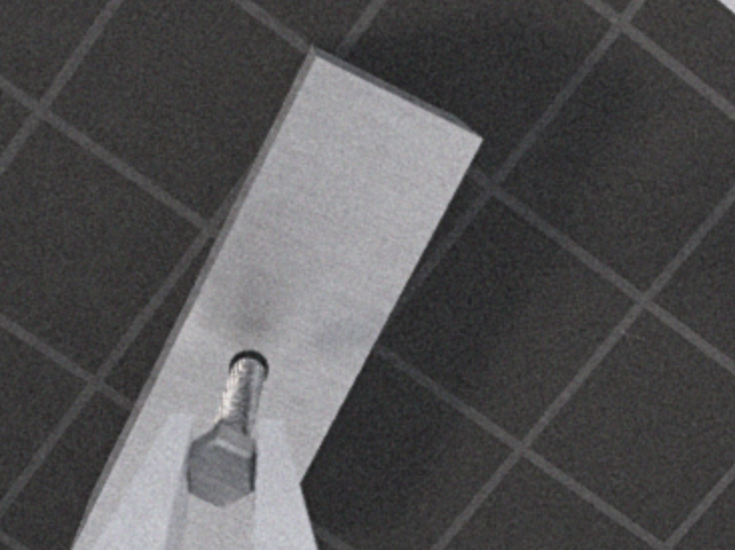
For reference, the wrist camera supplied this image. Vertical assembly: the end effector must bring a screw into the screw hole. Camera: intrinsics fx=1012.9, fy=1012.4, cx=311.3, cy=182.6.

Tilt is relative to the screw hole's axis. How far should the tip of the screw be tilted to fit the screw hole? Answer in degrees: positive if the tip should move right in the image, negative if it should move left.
-4°

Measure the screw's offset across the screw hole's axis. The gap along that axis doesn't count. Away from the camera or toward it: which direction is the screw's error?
Toward the camera.
